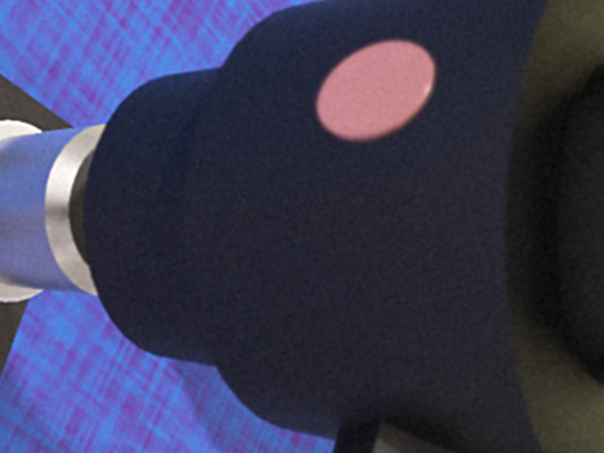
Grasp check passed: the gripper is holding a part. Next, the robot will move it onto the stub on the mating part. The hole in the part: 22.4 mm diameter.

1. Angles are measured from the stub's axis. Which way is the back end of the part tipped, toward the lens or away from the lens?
Away from the lens
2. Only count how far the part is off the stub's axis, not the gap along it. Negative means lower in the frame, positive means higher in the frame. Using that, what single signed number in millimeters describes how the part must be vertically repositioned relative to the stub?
+1 mm
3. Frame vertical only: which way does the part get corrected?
Toward the top
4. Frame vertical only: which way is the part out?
Toward the bottom
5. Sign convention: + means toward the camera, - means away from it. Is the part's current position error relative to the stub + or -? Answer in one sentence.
The error is +.
